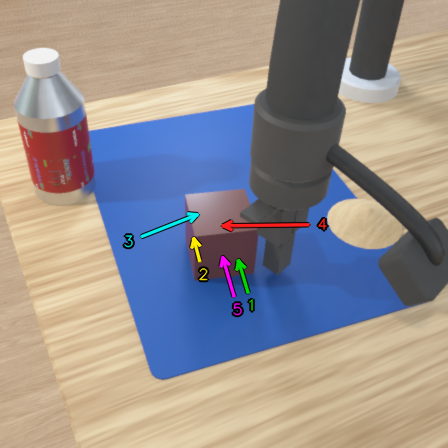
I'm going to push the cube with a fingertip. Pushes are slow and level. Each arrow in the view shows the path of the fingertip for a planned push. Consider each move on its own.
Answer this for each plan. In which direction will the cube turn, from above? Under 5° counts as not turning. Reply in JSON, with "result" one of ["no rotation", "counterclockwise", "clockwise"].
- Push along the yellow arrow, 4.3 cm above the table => {"result": "clockwise"}
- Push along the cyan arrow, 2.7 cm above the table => {"result": "clockwise"}
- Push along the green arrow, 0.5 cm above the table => {"result": "counterclockwise"}
